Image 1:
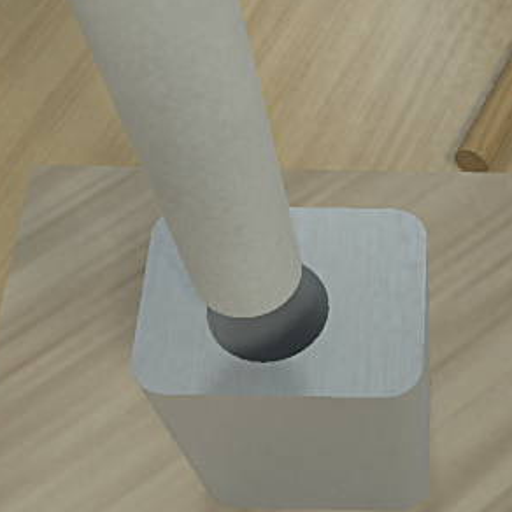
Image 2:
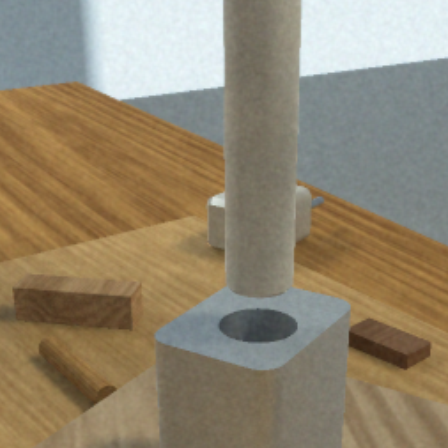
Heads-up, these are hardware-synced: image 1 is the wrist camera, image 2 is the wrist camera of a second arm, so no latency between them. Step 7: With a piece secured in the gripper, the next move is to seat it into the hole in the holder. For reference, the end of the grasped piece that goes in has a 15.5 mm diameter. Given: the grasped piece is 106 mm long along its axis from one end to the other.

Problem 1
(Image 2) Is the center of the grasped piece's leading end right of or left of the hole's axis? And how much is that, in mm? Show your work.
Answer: Lower end at [259, 285], hole at [258, 325]
Gap along the axis ≈ 10.6 mm
Pushed straight in, it lands at [258, 327]
Its miss has a component of 0.7 px right
Scale that way ≈ 4.26 px/mm
Offset = 0.7 / 4.26 = 0.2 mm
=> right, 0.2 mm

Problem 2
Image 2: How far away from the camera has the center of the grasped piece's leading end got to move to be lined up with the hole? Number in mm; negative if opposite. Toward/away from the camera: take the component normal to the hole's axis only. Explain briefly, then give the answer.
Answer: Image 2: lower end at [259, 285], hole at [258, 325]
Image 1: lower end at [248, 273], hole at [268, 308]
Let g be the gap along the axis, d the offset away from image 2's camera, and s the offset to the right in image 2
s ≈ 0.2 mm
In image 2 it looks 9.0 mm out along the axis: 0.9 g + 0.43 d = 9.0
In image 1 it looks -1.1 mm across the axis (right is positive): 0.99 d + 0.17 s = -1.1
Solving: g = 10.5 mm, d = -1.1 mm
=> 1.1
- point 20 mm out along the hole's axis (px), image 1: [242, 230]
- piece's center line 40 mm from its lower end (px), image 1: [176, 60]
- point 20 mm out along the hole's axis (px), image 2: [259, 244]
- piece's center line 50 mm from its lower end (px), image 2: [261, 57]
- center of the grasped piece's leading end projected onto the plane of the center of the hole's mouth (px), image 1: [261, 312]

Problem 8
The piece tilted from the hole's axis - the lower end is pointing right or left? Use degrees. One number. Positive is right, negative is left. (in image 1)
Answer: 0

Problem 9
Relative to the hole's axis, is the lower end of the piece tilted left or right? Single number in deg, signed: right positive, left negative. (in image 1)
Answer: 0
